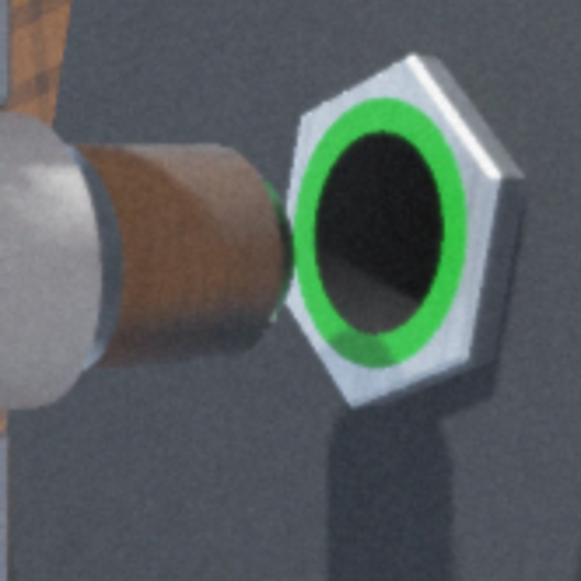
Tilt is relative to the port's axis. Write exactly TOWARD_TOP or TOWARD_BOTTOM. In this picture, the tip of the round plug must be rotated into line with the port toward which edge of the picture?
TOWARD_BOTTOM

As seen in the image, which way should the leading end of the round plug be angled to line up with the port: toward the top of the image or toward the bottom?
bottom

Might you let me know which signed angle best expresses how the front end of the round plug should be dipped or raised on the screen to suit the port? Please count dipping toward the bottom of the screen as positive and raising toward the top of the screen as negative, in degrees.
+5°

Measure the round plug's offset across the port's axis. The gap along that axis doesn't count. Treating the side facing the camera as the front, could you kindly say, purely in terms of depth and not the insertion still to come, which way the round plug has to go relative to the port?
Toward the front

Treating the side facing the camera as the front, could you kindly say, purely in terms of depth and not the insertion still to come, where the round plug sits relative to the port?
Behind it

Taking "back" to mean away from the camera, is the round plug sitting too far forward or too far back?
too far back

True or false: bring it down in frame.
False

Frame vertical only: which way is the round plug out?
Toward the bottom
